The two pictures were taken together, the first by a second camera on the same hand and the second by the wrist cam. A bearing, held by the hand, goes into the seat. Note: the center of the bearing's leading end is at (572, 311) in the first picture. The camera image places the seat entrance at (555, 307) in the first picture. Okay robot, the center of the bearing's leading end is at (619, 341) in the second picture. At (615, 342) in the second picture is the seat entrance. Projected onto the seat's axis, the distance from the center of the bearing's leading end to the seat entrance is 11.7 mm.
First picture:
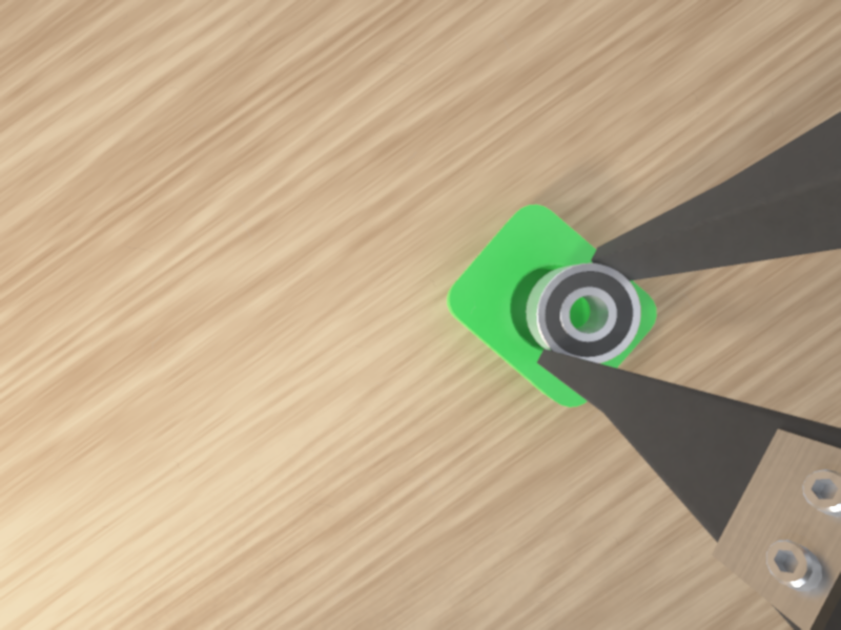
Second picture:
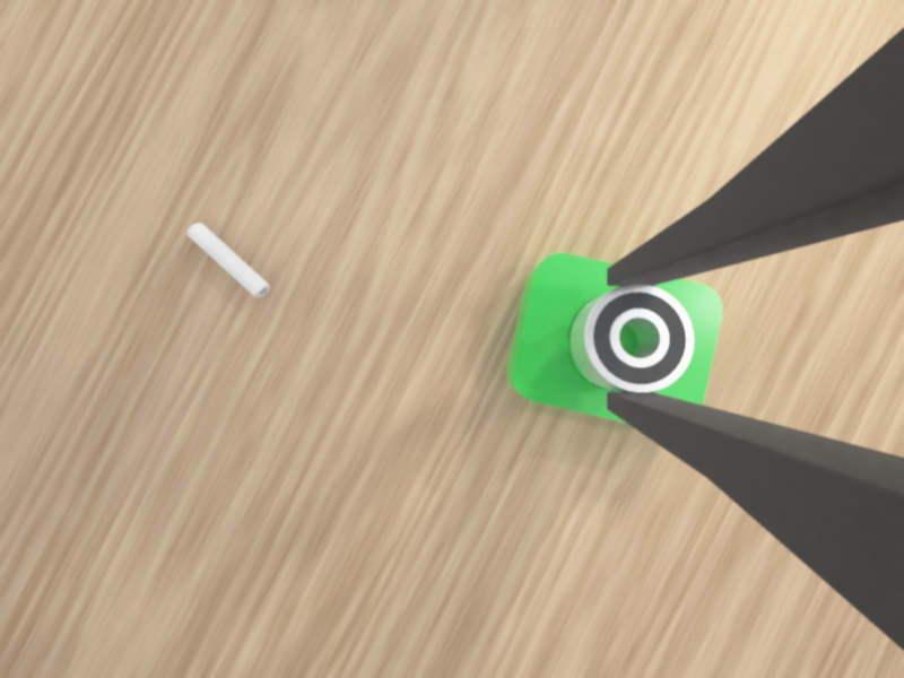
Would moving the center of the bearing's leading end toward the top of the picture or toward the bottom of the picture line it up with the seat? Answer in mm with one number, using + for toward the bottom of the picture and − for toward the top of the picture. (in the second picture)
0
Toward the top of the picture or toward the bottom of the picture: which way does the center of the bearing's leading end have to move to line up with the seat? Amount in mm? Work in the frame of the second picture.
0 mm
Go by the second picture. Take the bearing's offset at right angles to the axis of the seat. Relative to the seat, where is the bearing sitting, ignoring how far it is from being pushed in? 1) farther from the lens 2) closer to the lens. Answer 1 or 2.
2
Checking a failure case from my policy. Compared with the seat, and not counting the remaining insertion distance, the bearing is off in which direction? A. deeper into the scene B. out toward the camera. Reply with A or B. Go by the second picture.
B
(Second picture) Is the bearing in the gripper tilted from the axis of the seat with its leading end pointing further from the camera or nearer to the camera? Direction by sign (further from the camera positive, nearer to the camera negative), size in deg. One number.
0
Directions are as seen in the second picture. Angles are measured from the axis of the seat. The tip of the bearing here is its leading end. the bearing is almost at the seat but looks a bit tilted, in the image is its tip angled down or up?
its tip is angled down.
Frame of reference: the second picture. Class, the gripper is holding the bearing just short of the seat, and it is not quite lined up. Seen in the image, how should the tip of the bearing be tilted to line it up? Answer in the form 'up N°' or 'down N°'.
up 4°
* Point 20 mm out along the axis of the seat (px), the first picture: (573, 307)
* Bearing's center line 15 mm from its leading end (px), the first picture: (587, 314)
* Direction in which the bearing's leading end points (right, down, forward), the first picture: [0.04, -0.07, 1.00]
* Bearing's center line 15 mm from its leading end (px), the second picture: (638, 338)
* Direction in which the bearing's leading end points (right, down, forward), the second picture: [-0.01, 0.08, 1.00]
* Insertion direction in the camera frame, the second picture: [0.00, 0.02, 1.00]
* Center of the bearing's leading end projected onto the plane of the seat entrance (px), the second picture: (607, 341)
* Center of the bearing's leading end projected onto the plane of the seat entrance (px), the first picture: (561, 311)
